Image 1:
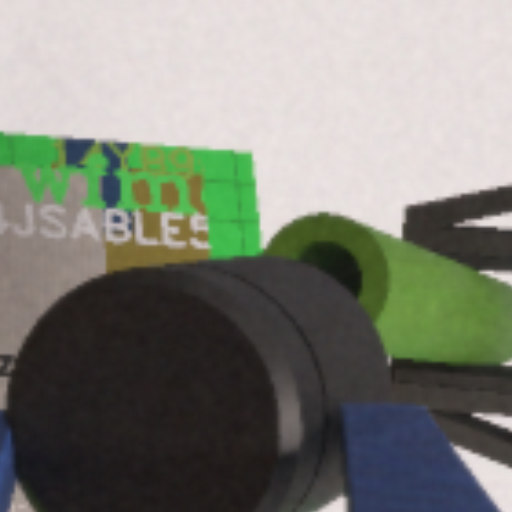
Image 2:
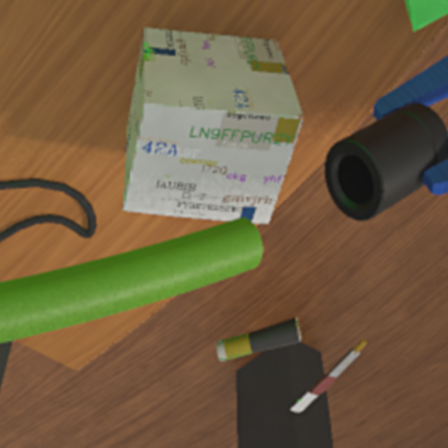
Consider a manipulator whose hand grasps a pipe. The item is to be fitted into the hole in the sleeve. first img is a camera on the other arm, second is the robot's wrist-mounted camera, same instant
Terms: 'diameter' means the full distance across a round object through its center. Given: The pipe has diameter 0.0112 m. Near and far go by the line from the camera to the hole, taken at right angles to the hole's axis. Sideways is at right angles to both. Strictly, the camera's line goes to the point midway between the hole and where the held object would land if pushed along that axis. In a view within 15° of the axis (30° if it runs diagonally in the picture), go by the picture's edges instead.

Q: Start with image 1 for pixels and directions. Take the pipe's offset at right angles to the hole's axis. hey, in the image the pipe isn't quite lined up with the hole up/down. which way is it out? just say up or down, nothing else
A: up
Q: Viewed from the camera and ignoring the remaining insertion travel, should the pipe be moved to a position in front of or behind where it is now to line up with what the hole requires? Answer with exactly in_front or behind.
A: in_front
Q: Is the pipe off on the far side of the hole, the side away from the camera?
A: Yes
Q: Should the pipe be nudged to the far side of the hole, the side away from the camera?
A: No
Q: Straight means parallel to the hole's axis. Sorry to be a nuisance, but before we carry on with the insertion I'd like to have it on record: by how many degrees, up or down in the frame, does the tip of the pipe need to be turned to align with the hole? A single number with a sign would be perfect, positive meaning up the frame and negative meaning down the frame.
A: -4°
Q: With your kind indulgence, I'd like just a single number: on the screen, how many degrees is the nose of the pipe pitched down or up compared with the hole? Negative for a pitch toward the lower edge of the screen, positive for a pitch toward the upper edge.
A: +4°
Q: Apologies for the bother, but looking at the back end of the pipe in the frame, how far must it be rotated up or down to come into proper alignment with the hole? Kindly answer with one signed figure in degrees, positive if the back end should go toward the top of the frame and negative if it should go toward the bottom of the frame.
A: +4°
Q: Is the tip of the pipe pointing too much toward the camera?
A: Yes
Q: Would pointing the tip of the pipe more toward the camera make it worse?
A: Yes
